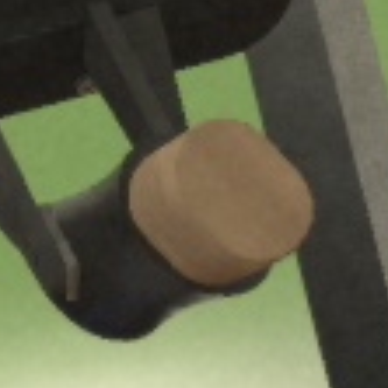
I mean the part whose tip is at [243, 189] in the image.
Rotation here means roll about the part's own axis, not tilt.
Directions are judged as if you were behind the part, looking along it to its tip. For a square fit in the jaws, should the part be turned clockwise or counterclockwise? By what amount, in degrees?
27° counterclockwise
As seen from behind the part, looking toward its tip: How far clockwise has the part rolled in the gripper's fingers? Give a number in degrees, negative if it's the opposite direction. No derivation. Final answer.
27
